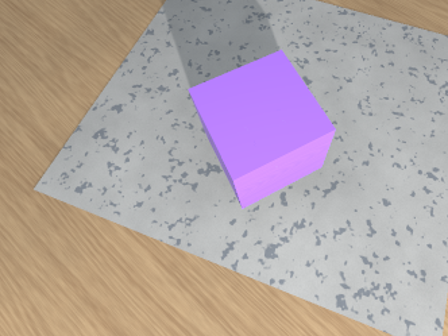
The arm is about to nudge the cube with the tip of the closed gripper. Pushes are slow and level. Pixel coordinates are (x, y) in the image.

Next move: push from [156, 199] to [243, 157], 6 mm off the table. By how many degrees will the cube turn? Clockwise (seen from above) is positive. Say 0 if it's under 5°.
0
